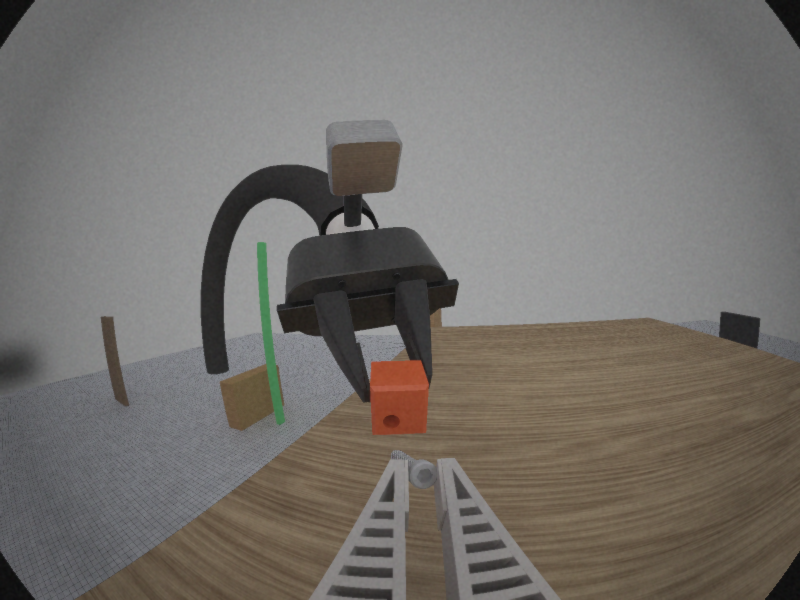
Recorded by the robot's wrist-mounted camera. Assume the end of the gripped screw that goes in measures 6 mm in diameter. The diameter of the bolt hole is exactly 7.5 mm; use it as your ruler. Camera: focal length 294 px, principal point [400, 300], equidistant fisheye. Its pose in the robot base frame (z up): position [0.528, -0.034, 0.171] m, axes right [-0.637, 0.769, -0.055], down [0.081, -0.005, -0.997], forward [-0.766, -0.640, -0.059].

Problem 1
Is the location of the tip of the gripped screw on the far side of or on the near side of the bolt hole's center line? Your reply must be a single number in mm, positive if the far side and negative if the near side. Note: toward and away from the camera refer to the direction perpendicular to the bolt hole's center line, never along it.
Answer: 9

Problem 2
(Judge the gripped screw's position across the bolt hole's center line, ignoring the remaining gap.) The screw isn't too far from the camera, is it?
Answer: Yes, it is.

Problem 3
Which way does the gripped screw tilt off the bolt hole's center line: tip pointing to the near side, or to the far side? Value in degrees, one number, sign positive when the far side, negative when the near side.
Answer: 31

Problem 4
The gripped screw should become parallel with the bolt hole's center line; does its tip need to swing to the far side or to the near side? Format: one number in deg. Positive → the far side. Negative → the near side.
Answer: -31

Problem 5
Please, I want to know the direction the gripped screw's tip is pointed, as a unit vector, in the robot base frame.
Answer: [-0.51, -0.78, -0.36]

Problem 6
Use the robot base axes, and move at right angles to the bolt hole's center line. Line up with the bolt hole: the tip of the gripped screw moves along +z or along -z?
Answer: +z

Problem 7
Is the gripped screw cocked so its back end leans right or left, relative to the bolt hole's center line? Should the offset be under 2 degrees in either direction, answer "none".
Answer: Right

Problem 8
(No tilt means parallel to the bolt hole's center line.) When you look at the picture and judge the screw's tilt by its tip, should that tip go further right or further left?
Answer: The tip should go further right.

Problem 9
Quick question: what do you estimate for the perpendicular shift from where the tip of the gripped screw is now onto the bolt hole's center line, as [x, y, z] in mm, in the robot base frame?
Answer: [1.9, 0.2, 9.3]

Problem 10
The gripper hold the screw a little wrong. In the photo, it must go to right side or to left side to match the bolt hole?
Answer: Left side

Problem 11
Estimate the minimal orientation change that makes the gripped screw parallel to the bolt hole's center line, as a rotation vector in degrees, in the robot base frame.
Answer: [-22, 21, -13]

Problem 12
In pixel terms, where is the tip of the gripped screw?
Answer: [396, 456]

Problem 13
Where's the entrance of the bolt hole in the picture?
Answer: [391, 421]

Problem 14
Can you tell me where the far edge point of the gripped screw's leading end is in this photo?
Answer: [398, 462]

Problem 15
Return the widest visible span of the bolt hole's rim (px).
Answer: 17

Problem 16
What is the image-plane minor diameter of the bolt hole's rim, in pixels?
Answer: 13

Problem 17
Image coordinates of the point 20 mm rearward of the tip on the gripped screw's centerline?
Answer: [410, 466]

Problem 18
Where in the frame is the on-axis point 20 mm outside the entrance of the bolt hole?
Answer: [393, 451]

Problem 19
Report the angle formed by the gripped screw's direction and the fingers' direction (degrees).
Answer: 44

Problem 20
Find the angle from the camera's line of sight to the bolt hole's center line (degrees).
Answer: 36

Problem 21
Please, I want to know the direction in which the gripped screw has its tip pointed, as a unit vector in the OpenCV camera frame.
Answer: [-0.25, 0.32, 0.91]

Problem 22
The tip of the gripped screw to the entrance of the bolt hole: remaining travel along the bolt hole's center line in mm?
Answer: 13 mm

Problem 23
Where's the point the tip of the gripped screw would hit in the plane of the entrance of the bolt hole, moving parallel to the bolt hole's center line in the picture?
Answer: [395, 437]

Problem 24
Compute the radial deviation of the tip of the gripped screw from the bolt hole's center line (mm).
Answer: 10
